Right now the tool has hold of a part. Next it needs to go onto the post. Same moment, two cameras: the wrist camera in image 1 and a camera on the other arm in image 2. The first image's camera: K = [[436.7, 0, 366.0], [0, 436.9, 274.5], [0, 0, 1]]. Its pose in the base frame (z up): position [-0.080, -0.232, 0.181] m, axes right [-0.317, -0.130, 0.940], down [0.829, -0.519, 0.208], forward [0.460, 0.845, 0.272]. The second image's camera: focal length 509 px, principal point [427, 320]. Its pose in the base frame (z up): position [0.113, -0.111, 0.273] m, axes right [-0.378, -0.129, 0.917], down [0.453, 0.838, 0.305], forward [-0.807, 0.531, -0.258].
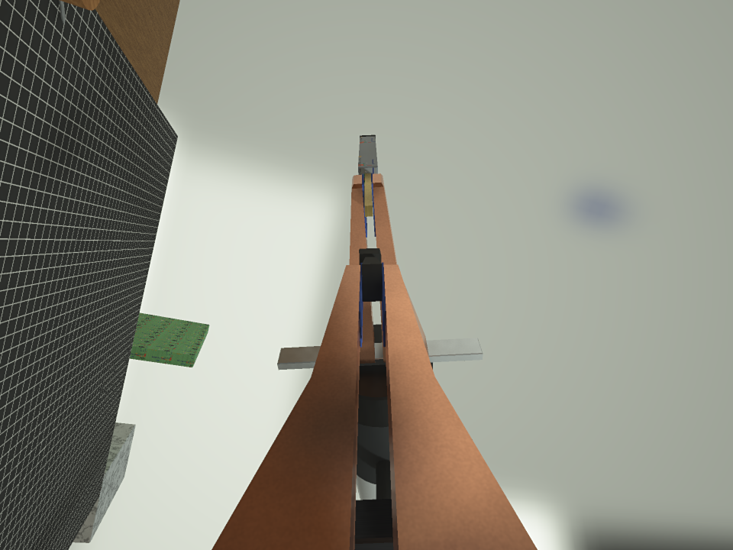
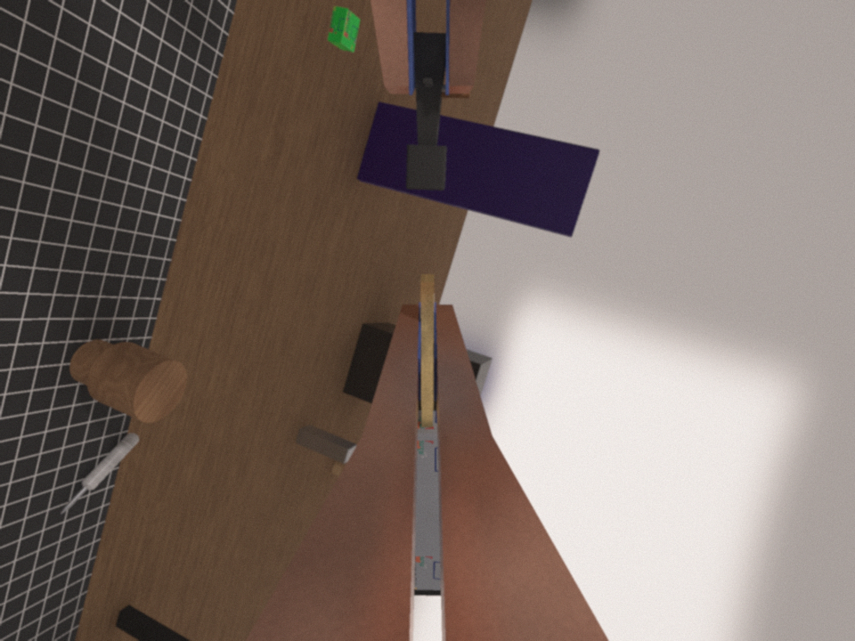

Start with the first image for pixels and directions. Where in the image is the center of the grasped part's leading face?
[369, 260]
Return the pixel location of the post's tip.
[368, 211]
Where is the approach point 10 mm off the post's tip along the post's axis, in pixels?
[368, 219]
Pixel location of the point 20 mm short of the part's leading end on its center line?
[371, 273]
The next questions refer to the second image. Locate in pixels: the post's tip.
[427, 278]
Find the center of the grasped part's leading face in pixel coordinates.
[426, 188]
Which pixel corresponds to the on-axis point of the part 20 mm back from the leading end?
[429, 99]
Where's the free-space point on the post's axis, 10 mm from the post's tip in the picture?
[427, 245]
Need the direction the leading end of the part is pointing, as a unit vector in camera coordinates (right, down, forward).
[-0.04, 0.96, 0.29]
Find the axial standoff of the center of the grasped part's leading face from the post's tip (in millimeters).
28.8 mm
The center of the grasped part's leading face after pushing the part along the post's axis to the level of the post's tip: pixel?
[426, 295]
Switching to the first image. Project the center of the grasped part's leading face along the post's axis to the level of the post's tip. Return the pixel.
[369, 233]
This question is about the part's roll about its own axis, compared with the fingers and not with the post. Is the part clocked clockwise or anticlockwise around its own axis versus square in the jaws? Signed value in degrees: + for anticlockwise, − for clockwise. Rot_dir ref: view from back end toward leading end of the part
0.3
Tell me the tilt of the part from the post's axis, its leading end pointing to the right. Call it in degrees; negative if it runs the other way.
-1.4
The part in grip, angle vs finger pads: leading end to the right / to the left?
Left
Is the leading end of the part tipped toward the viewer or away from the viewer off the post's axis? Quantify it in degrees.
Away, 12.6 degrees
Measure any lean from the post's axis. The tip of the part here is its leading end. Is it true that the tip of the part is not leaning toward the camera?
Yes
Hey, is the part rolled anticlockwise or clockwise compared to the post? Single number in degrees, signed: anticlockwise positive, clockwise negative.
-1.6
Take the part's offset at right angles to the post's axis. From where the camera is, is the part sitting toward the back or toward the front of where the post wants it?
back
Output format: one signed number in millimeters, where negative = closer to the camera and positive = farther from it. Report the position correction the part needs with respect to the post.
-11.2
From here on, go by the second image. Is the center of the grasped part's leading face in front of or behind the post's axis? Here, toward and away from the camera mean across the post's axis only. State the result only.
In front
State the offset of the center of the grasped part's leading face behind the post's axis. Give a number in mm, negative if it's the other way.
-11.2
